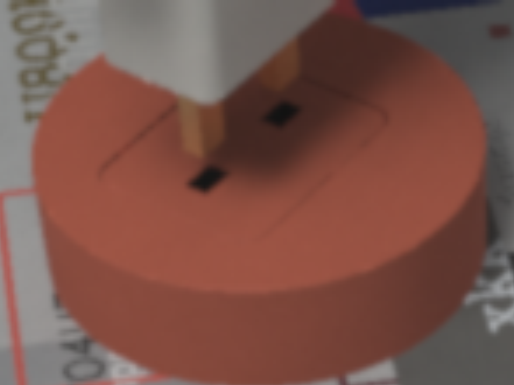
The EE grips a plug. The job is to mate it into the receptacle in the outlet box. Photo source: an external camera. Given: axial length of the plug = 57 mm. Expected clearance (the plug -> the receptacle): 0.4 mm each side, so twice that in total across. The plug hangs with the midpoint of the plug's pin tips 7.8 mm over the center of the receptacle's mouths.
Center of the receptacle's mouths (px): (245, 146)
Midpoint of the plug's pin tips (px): (243, 113)
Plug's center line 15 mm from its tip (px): (236, 39)
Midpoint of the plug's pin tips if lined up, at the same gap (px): (241, 109)
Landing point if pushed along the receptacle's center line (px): (246, 150)
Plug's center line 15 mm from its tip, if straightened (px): (236, 39)

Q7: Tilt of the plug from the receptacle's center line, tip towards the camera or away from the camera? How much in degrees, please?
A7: 0 degrees

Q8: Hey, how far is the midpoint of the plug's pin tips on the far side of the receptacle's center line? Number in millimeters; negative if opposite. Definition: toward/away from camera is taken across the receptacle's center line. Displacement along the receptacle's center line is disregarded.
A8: -1.3
